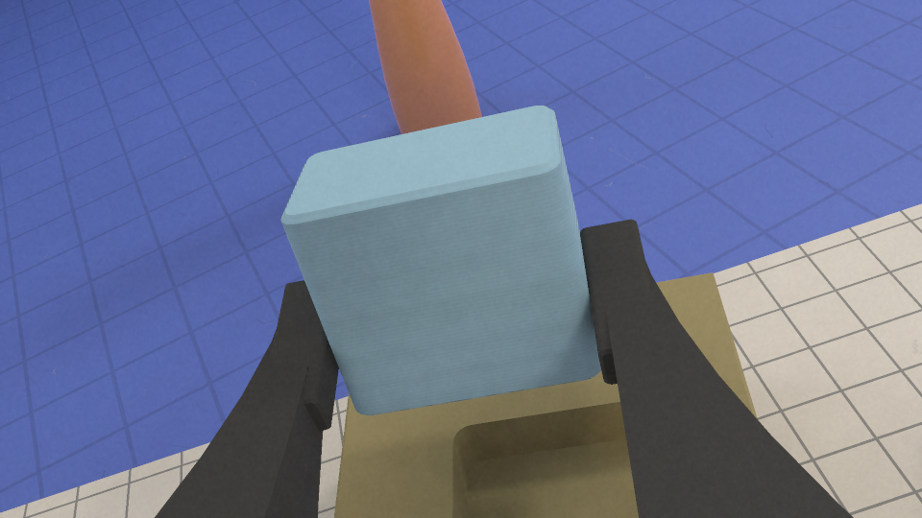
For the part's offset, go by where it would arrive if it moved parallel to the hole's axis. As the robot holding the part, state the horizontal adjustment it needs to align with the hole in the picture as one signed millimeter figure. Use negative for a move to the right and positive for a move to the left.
-9.1 mm
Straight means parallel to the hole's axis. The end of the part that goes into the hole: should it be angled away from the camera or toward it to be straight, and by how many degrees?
Away from the camera, 10°
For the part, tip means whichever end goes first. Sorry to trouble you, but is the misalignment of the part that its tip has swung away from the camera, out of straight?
No
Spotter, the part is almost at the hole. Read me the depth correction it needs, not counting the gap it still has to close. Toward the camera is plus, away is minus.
+12.0 mm
